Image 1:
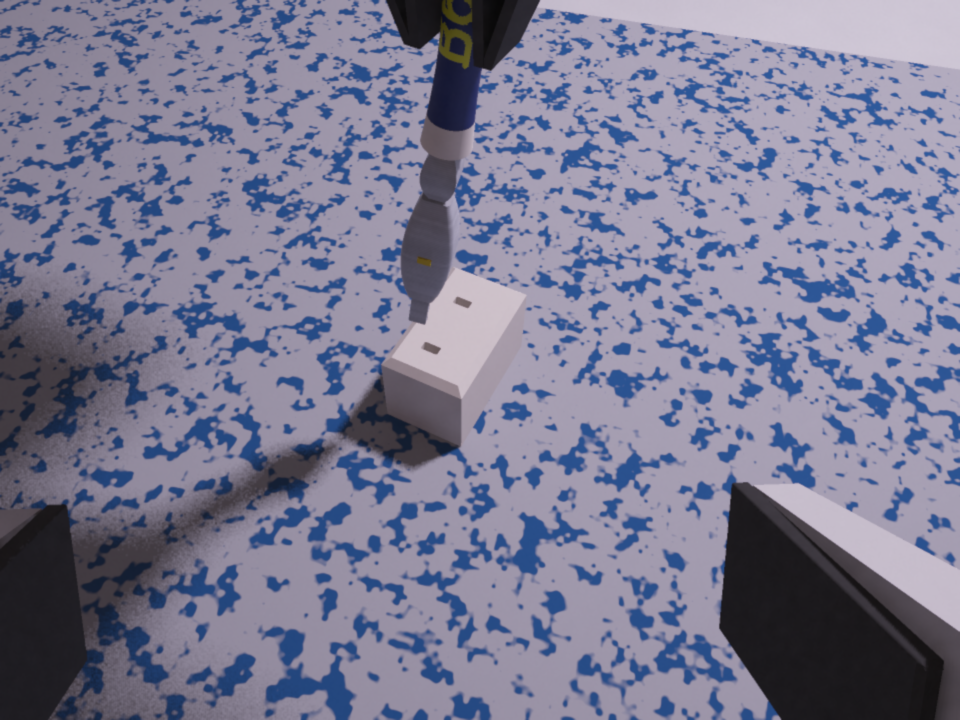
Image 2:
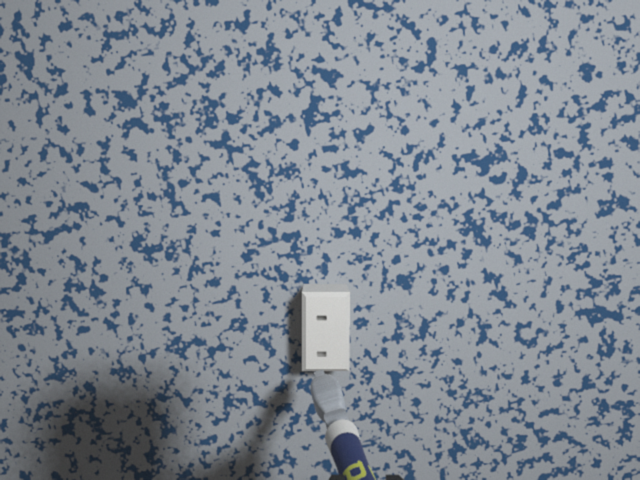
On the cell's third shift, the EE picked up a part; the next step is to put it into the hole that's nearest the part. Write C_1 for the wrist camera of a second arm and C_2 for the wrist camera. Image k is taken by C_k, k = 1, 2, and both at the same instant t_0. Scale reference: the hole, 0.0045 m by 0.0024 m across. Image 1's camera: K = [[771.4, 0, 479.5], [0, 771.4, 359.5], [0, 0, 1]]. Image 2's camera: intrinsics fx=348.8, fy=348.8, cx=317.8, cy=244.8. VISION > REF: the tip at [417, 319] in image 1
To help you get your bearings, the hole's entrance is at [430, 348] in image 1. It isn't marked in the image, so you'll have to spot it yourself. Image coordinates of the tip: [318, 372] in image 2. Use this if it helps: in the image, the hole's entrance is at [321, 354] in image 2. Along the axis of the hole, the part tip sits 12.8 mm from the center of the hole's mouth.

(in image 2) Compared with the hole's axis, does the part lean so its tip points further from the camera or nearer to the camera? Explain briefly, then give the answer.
If it were straight, the part would be seen about 24° from end-on
It's seen about 21° from end-on
Its tail end leans 24 - 21 = 3° nearer to the camera, so its tip points further from the camera
=> Further
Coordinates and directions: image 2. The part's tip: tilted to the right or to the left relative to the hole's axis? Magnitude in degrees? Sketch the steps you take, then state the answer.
Tip at [318, 372]
50 mm back along its center line: [343, 440]
If it were straight, that would be at [319, 453]
The difference has a component of 24.4 px to the right
At about 3.76 px/mm, that's 24.4 / 3.76 = 6.5 mm
Its tail end leans asin(6.5 / 50) = 7° that way, so its tip points to the left
=> Left, 7°
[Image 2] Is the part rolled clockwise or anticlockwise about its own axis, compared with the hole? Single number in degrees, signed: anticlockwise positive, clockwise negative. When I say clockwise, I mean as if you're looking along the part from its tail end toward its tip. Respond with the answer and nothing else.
14
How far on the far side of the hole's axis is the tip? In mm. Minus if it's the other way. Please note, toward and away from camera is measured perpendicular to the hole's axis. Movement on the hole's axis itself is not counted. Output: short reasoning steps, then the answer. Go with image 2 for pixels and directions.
Image 2: tip at [318, 372], hole at [321, 354]
Image 1: tip at [417, 319], hole at [430, 348]
Let g be the gap along the axis, d the offset away from image 2's camera, and s the offset to the right in image 2
s ≈ -1.3 mm
In image 2 it looks 7.2 mm out along the axis: 0.36 g + 0.93 d + 0.01 s = 7.2
In image 1 it looks 6.4 mm out along the axis: 0.62 g - 0.68 d - 0.39 s = 6.4
Solving: g = 12.6 mm, d = 2.9 mm
=> 2.9
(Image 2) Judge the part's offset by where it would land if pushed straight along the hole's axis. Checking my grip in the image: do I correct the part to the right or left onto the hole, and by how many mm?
Right, 1.3 mm
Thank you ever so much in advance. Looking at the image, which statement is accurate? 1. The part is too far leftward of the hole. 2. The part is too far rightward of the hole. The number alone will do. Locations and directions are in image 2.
1
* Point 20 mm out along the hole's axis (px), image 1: [428, 291]
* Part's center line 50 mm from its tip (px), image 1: [448, 133]
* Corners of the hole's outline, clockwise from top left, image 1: [425, 341], [441, 348], [436, 355], [420, 348]
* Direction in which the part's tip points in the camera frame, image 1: [-0.17, 0.60, 0.79]
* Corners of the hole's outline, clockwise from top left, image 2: [316, 351], [326, 351], [326, 356], [316, 356]
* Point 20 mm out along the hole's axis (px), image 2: [322, 373]
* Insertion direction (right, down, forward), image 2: [0.00, -0.06, 1.00]
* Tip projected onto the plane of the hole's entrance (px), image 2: [318, 360]
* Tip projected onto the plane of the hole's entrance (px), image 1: [420, 354]
